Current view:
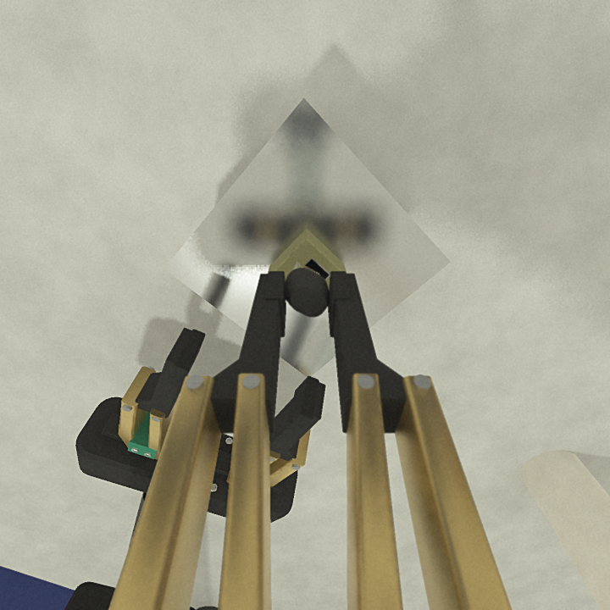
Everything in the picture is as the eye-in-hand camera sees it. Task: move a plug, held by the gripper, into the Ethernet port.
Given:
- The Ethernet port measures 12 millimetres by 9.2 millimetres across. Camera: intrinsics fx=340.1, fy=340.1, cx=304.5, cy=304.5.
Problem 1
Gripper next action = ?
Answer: Swing the plug's rear end 3° left and 2° to the far side, pivoting on its tip. Turn it 15° clockwise, as seen from its rear end. Shift the plug 5.1 mm right and 2.1 mm to the far side. Then guide it straight in.
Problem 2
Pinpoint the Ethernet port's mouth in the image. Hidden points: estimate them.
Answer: [315, 271]
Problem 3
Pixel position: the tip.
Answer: [304, 273]
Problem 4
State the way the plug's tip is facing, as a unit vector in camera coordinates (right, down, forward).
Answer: [-0.04, -0.42, 0.91]
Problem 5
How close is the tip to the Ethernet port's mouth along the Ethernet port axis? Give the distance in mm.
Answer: 6.7 mm
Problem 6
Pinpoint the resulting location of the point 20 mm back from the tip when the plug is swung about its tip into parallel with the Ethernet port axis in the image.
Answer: [304, 292]
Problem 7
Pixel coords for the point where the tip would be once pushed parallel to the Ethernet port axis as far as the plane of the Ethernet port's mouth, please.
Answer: [304, 268]
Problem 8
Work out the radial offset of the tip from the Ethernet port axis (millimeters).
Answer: 5.5
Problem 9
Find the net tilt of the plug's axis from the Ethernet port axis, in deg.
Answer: 4
